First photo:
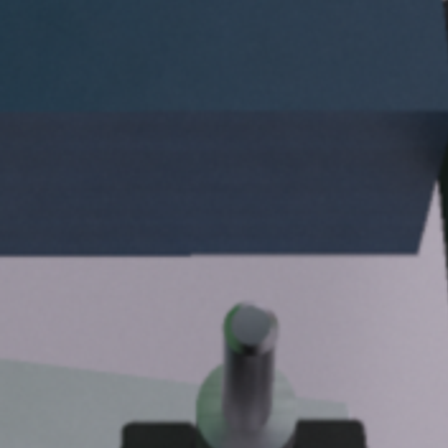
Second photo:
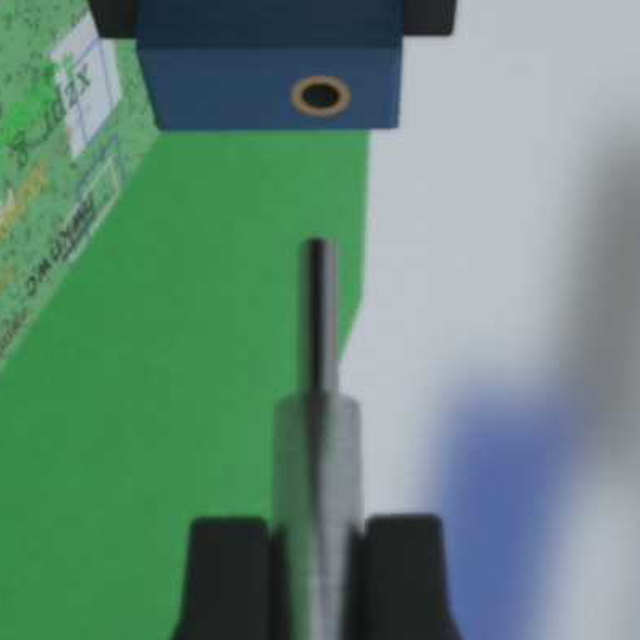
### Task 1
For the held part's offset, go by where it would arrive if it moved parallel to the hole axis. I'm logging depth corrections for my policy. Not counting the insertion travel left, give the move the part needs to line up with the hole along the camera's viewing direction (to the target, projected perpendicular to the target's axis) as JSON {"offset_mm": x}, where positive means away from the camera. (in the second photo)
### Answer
{"offset_mm": 2.0}

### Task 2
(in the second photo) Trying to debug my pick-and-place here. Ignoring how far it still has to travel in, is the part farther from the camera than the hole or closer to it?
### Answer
Closer
